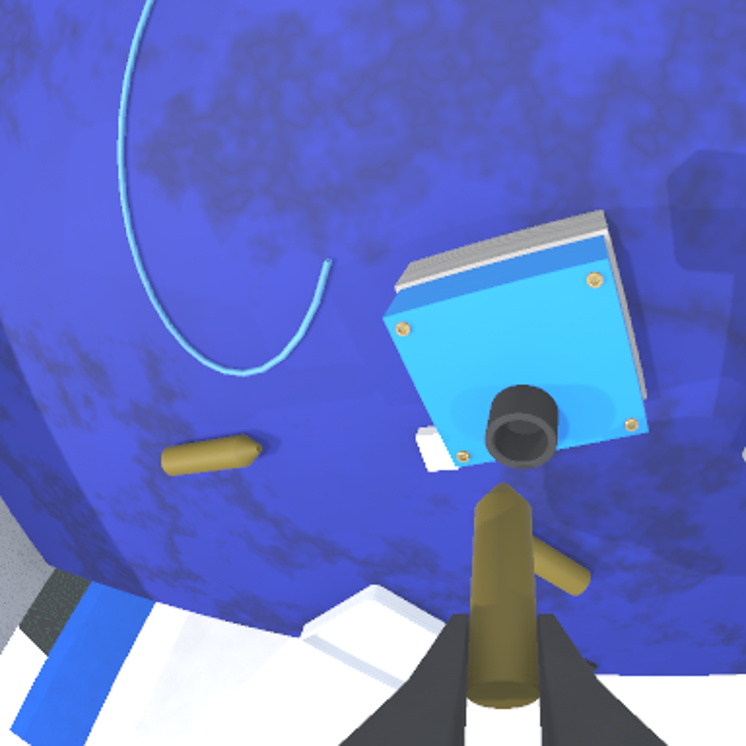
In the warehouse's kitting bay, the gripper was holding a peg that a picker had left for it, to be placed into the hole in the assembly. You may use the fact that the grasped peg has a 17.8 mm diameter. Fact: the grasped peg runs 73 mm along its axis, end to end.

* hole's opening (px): (520, 443)
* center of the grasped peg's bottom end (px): (503, 488)
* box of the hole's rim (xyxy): [493, 421, 547, 463]
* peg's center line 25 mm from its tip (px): (503, 547)
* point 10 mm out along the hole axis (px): (518, 463)
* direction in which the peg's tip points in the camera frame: [0.00, -0.58, 0.81]
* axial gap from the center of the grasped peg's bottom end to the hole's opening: 12 mm
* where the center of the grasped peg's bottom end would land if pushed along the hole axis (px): (506, 464)
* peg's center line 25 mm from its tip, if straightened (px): (494, 546)

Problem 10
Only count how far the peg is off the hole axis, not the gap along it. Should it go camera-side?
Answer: Yes.

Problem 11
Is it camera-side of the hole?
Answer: No.

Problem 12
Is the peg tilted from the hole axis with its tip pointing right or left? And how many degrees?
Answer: 5.8 degrees left

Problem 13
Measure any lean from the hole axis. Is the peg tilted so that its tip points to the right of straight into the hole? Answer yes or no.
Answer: no
